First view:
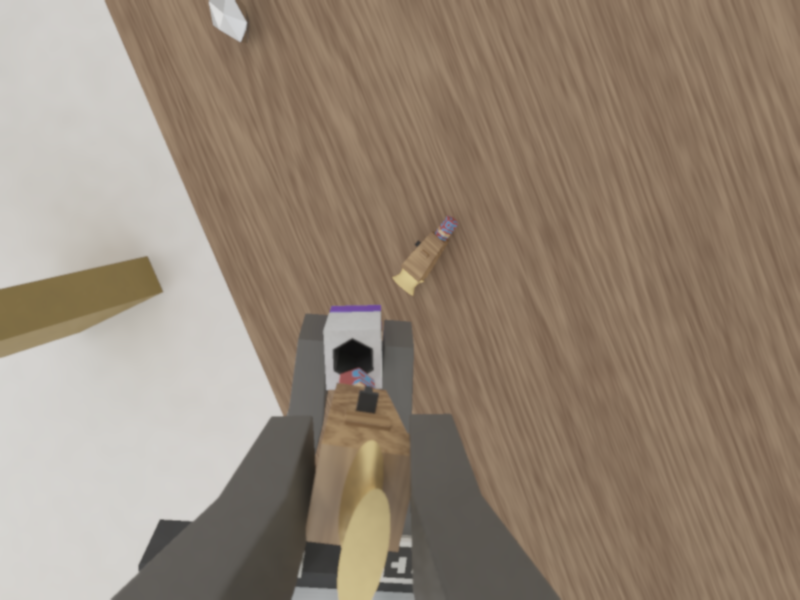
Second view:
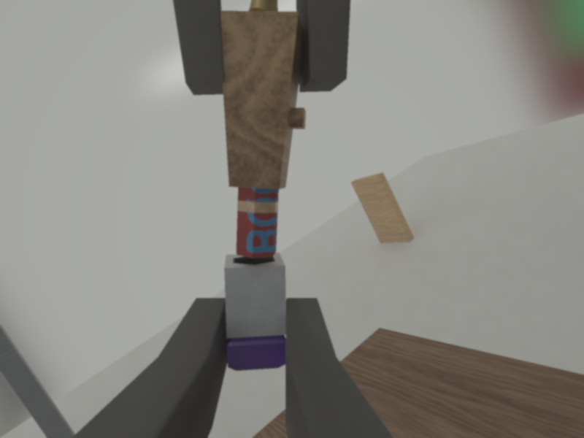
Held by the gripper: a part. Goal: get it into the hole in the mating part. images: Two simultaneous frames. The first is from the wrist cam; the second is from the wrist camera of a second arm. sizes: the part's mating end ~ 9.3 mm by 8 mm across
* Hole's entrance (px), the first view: (353, 360)
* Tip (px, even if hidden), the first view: (355, 385)
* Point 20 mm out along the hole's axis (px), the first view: (348, 393)
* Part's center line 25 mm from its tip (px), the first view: (357, 434)
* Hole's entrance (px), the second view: (253, 259)
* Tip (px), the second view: (256, 254)
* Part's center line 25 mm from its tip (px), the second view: (260, 137)
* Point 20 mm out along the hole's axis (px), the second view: (251, 172)
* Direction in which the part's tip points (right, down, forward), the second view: [-0.04, 0.99, 0.11]
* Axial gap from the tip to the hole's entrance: 2.4 mm
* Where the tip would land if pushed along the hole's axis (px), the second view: (256, 264)
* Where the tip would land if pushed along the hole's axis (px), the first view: (355, 382)
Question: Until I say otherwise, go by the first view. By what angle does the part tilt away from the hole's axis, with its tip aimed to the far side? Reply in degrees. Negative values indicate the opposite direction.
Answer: 1.0
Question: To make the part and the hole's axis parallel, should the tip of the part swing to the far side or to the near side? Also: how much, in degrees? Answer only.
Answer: Near side, 1.0°
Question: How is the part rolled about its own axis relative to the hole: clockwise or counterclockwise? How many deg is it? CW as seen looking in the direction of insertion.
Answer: Clockwise, 12.2°
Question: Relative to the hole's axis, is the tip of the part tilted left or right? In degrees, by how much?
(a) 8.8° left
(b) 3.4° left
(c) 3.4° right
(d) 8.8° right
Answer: b
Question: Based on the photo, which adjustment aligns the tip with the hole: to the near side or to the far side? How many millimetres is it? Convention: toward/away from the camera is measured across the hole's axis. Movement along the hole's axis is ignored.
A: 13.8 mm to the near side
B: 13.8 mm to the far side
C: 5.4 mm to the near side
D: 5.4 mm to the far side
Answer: C
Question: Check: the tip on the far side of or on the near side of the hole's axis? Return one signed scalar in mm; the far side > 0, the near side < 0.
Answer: 5.4
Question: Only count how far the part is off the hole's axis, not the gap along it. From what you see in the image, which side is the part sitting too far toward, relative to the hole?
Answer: The right
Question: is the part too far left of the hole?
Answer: no
